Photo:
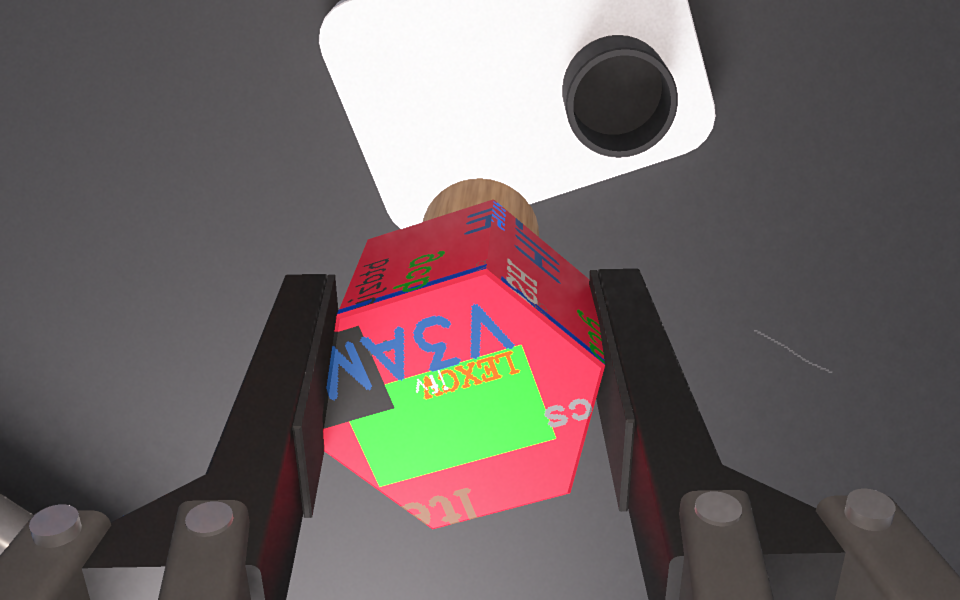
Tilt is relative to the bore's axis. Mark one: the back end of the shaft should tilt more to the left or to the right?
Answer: right
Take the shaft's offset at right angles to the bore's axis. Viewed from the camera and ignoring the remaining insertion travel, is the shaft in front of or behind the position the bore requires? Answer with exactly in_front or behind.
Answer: behind
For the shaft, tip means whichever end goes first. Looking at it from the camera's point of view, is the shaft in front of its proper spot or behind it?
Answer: behind
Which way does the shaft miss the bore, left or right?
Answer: left
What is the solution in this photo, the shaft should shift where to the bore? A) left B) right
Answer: B
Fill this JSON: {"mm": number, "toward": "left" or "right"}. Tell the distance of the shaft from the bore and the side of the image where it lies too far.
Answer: {"mm": 33.9, "toward": "left"}
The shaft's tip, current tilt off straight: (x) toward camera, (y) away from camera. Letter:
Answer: y
